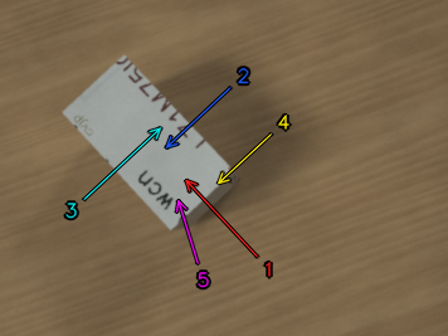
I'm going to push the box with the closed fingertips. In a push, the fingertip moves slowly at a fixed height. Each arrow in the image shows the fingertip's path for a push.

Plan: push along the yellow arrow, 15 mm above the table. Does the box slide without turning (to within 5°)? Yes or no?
No
